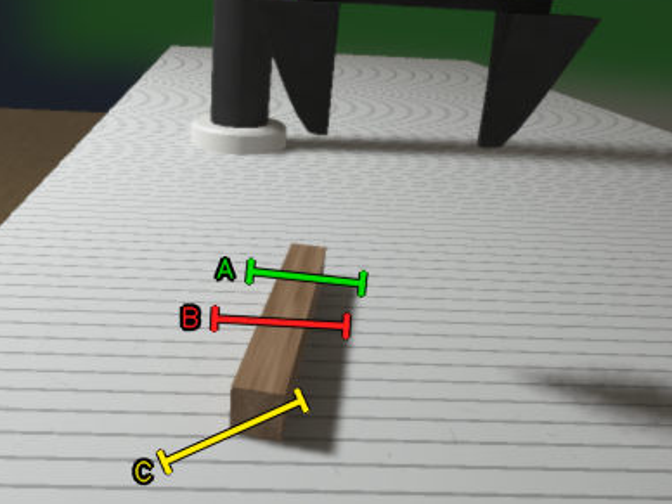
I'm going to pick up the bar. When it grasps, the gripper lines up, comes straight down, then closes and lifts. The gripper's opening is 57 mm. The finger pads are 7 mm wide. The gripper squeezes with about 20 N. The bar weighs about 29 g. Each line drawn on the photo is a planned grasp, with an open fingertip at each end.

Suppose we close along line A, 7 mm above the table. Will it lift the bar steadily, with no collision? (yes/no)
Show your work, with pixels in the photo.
Open fingertips: (250, 271) and (362, 283)
Way in: clear.
The fingers overlap it by 12 mm from their tips.
Width at the pads: 18 mm
Once gripped, the pads press on it head-on.
Weight: about 29 g
Center of mass: (287, 321), 55 mm horizontally from the middle of where it's gripped
The pads can hold that.
Answer: yes
